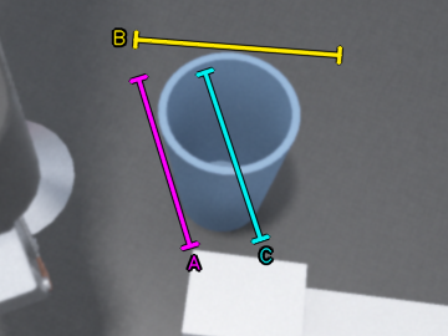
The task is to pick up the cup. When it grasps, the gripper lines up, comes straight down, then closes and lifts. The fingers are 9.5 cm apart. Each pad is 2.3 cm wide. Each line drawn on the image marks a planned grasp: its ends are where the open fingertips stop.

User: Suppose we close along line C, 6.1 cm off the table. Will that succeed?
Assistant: Yes.
